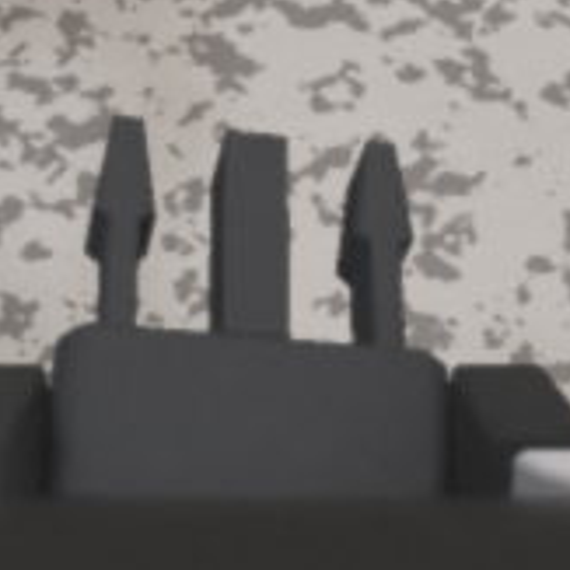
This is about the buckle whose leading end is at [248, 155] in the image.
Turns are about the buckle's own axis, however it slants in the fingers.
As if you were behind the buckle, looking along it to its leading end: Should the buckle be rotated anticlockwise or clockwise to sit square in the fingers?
anticlockwise
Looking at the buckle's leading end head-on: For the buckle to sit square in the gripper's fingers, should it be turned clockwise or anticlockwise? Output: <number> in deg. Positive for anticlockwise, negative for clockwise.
-10
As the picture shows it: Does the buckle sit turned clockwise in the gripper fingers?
yes
